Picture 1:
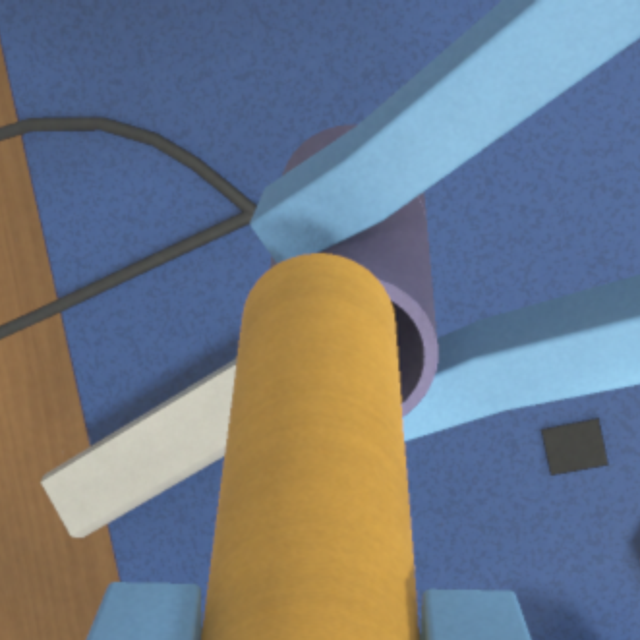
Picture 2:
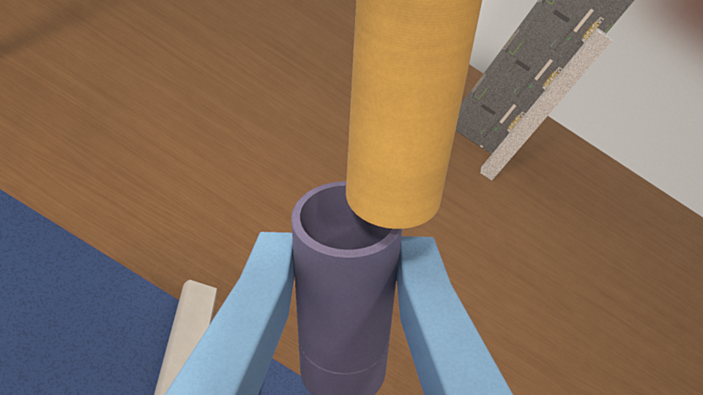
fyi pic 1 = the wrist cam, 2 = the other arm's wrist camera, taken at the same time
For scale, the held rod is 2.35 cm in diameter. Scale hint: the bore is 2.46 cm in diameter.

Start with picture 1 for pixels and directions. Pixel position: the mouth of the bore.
(348, 357)

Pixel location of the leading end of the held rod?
(318, 319)

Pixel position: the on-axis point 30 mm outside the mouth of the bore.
(346, 454)

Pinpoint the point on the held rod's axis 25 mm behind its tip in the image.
(316, 393)

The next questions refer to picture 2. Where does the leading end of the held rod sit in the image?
(392, 200)

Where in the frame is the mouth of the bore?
(347, 215)

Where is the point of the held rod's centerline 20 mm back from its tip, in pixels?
(400, 136)

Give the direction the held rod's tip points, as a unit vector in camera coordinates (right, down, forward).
[-0.04, 0.74, 0.67]

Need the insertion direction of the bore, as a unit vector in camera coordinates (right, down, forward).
[-0.02, 0.77, 0.64]

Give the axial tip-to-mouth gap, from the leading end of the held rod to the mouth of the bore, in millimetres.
7

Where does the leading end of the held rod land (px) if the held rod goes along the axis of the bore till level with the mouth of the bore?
(390, 220)

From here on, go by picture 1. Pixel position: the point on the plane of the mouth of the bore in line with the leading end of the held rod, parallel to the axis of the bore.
(319, 300)

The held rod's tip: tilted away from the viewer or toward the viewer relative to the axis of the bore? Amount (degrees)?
2 degrees away

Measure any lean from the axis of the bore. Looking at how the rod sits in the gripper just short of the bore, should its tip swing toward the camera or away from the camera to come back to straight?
Its tip should swing 2° toward the camera.

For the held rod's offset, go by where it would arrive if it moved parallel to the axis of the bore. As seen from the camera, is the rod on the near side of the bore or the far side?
near

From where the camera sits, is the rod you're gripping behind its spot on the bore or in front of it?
In front

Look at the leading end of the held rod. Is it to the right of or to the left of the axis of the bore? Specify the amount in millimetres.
5 mm left

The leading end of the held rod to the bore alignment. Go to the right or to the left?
Right

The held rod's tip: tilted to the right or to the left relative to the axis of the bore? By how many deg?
1 degree left

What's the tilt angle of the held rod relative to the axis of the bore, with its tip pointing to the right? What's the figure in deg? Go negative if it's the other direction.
-1
